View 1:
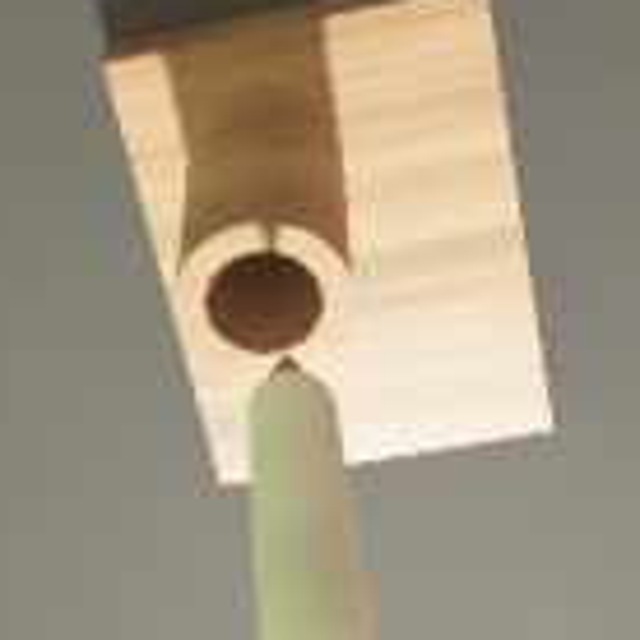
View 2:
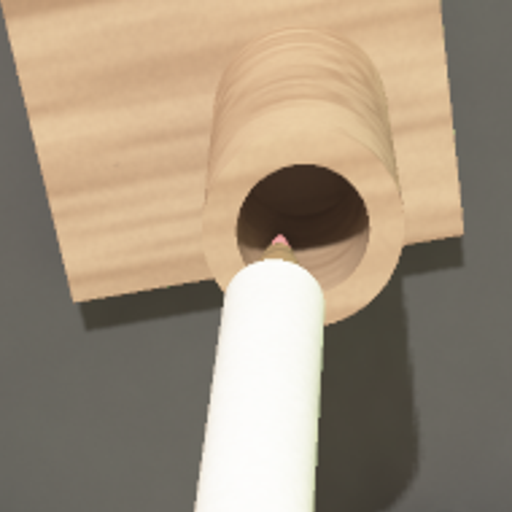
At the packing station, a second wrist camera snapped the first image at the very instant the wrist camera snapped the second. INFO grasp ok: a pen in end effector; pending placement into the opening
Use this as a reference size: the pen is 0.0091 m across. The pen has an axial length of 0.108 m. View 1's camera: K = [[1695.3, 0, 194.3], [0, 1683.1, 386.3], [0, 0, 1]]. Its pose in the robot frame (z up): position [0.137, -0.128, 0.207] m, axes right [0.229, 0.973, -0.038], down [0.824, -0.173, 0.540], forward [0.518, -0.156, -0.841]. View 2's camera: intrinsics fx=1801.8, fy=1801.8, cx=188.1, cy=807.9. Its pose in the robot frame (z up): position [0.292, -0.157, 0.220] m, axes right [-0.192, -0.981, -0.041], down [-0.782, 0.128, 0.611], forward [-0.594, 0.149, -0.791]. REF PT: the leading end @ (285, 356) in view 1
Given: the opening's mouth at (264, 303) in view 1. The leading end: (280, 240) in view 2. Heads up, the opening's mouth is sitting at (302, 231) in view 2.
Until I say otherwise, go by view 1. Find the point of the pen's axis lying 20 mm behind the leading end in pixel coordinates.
(295, 443)

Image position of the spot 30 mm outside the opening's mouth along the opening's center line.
(263, 458)

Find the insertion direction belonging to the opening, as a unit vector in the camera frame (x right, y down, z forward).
[0.04, -0.54, 0.84]

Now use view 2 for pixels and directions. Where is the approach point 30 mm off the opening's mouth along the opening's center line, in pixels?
(306, 356)

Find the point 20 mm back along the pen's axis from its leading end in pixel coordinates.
(270, 347)

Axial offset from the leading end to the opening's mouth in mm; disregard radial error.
8.0 mm

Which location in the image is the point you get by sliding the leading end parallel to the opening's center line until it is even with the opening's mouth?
(280, 210)

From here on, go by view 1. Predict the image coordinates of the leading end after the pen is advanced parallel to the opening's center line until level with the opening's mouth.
(284, 318)

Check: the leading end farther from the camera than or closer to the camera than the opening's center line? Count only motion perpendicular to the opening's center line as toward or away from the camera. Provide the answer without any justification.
farther

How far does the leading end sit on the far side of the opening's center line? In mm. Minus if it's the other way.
+2.0

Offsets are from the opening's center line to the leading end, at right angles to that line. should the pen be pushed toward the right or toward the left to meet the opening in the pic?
toward the left

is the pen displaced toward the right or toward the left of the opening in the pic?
toward the right

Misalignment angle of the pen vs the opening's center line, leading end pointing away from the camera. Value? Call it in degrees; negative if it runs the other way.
+6

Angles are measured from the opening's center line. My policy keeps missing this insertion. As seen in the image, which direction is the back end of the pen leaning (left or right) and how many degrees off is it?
Right, 2 degrees

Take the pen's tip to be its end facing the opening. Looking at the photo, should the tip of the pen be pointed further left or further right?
It should be pointed further right.
